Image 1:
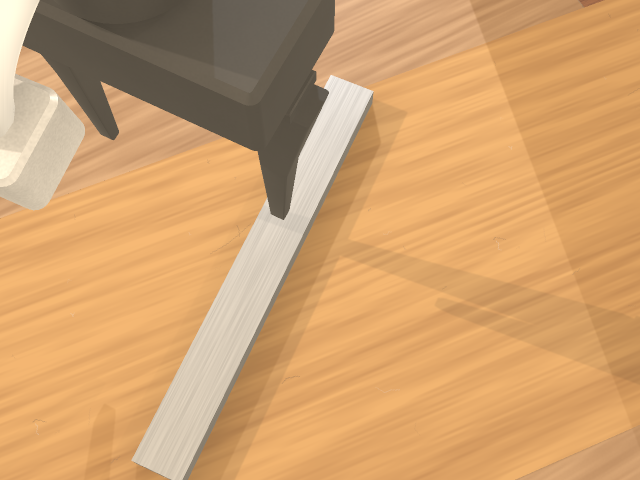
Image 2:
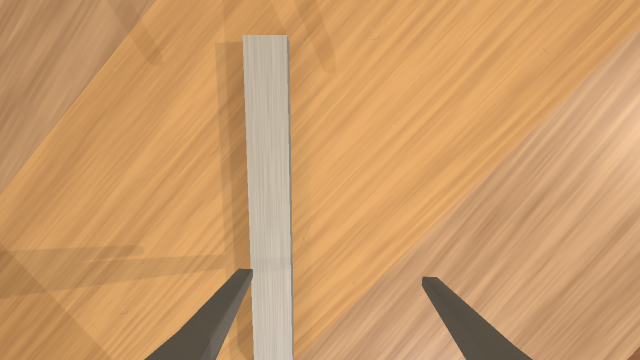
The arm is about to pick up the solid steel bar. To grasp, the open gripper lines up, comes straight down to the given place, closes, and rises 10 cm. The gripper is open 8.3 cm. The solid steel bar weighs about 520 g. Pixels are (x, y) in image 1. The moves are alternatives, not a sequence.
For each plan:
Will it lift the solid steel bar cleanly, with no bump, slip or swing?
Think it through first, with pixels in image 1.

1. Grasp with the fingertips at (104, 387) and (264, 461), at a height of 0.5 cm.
Way in: clear.
The fingers overlap it by 0.7 cm from their tips.
Width at the pads: 2.4 cm
Once gripped, the pads press on it head-on.
Weight: about 520 g
Center of mass: (263, 264), 8.5 cm horizontally from the middle of where it's gripped
That's more twist than the pads can resist.
Answer: No

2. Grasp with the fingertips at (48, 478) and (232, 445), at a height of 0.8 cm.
Way in: clear.
The fingers overlap it by 0.4 cm from their tips.
They meet a corner or a slope.
That's too steep for friction to hold.
Answer: No

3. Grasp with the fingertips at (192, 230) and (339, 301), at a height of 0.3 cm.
Way in: clear.
The fingers overlap it by 0.9 cm from their tips.
Width at the pads: 2.4 cm
Once gripped, the pads press on it head-on.
Weight: about 520 g
Center of mass: (263, 264), 0.1 cm horizontally from the middle of where it's gripped
The pads can hold that.
Answer: Yes

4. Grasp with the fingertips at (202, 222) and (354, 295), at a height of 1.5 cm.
Way in: clear.
Between the pads: nothing. They close 0.3 cm short of it.
Answer: No

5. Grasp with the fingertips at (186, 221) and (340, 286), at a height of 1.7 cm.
Way in: clear.
Between the pads: nothing. They close 0.4 cm short of it.
Answer: No
